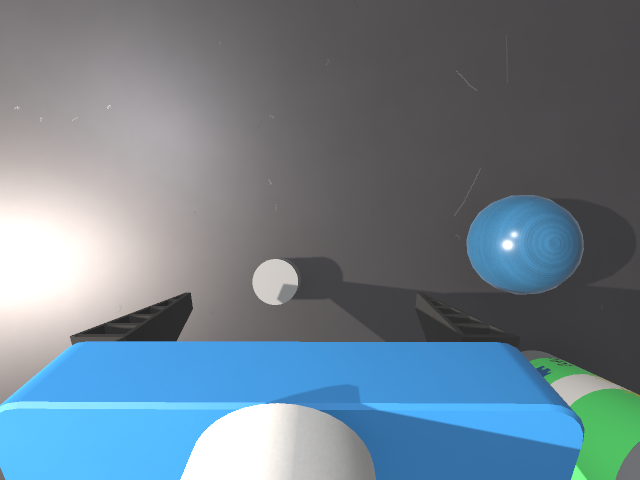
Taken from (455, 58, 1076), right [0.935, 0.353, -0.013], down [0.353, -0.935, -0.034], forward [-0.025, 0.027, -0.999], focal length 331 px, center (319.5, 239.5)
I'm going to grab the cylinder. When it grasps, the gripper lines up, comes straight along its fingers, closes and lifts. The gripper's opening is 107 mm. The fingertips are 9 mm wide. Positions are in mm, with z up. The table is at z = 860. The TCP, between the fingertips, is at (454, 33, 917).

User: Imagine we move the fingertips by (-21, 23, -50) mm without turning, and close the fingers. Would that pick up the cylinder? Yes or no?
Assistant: No

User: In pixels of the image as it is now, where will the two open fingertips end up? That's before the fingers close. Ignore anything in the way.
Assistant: (206, 243) and (375, 242)

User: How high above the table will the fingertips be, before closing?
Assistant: 8 mm

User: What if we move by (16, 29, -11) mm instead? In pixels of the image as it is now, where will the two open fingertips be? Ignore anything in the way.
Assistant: (249, 255) and (459, 254)

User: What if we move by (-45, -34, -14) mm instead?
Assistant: (98, 326) and (303, 327)

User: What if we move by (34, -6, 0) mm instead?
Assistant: (254, 337) and (480, 338)

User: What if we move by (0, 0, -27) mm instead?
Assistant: (210, 293) and (402, 293)

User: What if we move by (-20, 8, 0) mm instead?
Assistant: (159, 270) and (382, 269)

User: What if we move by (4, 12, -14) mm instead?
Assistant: (217, 278) and (424, 278)

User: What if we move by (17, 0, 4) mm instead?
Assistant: (221, 314) and (452, 315)

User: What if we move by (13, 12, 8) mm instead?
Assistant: (220, 289) and (457, 289)
